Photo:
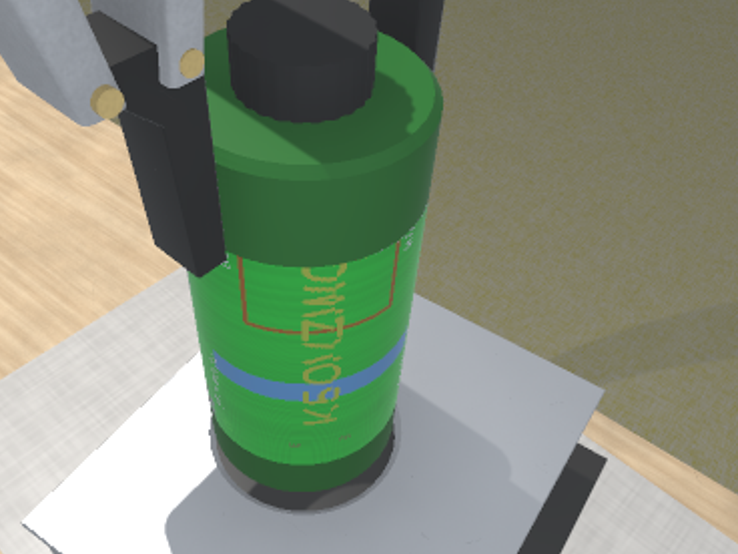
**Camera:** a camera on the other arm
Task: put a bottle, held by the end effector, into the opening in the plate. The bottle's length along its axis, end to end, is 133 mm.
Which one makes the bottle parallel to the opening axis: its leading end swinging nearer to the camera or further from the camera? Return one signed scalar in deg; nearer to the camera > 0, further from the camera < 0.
0

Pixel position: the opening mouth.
[306, 425]

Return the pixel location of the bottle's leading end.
[303, 413]

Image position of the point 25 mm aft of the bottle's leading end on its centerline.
[303, 367]

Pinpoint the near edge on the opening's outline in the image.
[306, 508]

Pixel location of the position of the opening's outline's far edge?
[305, 354]

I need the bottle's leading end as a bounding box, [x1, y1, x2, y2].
[220, 348, 386, 489]

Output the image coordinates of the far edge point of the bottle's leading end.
[303, 348]

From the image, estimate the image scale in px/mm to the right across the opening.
3.0

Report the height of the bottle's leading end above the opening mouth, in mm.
7.5

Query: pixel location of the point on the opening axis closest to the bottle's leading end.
[306, 412]

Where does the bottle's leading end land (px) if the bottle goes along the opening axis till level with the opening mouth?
[304, 426]
